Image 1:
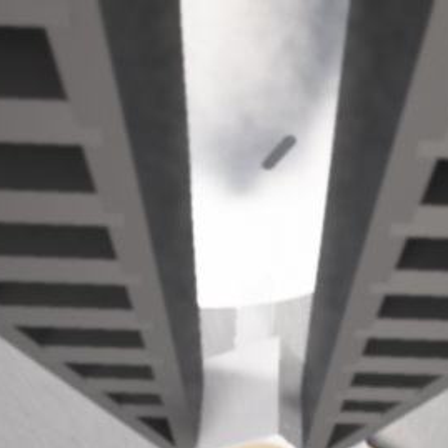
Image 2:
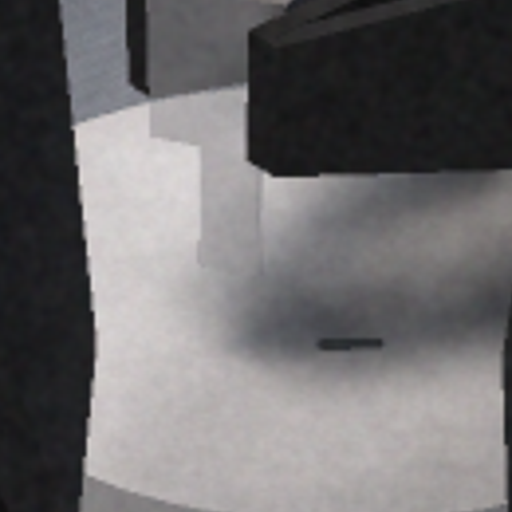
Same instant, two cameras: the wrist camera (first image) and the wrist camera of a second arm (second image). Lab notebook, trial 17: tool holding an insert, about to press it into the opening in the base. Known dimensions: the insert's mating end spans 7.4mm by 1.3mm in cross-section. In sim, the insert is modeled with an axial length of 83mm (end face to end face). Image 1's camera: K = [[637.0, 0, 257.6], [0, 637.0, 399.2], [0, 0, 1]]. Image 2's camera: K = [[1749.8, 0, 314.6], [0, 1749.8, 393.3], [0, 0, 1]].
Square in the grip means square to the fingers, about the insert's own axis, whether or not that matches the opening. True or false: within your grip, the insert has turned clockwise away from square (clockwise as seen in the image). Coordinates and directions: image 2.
False
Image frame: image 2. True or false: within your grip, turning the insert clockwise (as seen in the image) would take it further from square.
False
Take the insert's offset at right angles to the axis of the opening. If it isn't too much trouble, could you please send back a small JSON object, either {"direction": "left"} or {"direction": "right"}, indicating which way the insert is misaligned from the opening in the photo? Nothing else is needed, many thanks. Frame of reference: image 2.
{"direction": "left"}
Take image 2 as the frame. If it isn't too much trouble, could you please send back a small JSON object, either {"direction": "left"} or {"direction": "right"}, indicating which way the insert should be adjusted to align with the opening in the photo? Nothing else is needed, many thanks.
{"direction": "right"}
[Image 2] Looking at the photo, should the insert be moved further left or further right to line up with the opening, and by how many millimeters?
Further right, 14.3 mm
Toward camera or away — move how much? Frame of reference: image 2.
7.9 mm away from the camera.
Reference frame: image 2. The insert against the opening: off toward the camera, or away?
toward the camera
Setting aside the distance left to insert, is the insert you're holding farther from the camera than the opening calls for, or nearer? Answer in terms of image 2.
Nearer
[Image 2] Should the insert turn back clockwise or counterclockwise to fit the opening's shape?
counterclockwise
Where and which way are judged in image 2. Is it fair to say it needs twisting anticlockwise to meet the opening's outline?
Yes
